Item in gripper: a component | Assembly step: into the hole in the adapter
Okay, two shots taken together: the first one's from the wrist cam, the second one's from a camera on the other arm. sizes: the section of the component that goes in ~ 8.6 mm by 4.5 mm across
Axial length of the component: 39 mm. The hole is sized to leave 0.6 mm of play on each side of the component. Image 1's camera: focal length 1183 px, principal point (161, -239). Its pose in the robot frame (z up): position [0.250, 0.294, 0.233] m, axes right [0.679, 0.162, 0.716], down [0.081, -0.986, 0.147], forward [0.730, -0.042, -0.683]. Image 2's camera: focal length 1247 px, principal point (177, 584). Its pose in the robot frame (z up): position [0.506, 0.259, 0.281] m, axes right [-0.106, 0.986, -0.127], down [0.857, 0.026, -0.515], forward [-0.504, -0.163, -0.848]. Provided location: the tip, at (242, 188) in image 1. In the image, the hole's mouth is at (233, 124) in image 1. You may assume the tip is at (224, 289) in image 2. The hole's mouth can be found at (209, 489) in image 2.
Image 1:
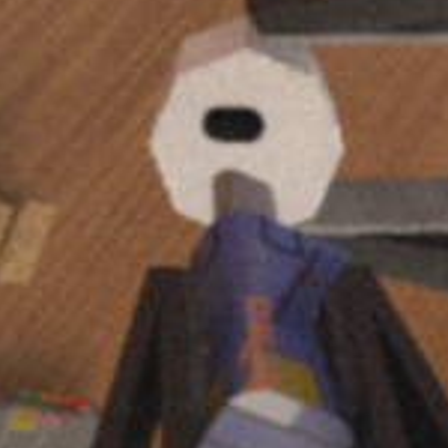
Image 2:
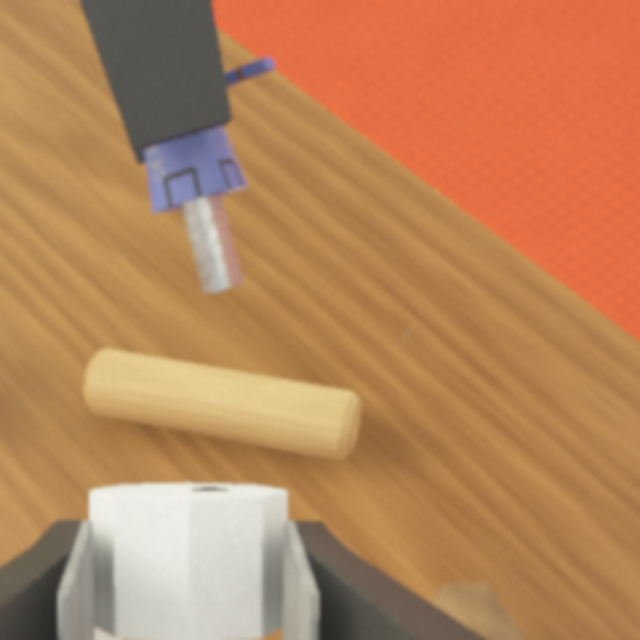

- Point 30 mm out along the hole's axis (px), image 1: (231, 203)
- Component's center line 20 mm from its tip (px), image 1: (256, 303)
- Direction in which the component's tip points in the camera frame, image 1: [-0.01, -0.30, 0.95]
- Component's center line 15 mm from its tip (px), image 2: (197, 188)
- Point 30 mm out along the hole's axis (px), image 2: (210, 290)
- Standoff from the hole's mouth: 30 mm
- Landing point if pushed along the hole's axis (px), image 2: (223, 490)
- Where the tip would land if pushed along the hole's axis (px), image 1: (242, 111)
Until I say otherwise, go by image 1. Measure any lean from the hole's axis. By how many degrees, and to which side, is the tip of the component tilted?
5° to the left
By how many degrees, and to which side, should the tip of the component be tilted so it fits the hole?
5° to the right
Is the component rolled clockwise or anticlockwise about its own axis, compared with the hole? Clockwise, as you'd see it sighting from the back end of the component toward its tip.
Clockwise
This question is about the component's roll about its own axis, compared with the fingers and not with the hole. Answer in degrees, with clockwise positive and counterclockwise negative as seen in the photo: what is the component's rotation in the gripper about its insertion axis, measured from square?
+27°
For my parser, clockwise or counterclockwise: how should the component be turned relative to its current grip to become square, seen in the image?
counterclockwise
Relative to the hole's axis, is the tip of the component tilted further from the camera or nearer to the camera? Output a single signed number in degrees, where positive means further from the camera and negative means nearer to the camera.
-16
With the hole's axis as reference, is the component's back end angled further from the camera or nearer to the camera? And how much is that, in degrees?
16 deg further
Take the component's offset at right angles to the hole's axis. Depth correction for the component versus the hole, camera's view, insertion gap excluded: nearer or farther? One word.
farther
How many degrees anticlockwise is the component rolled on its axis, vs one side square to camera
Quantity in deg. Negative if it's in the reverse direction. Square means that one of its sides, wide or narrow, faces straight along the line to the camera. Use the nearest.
-33
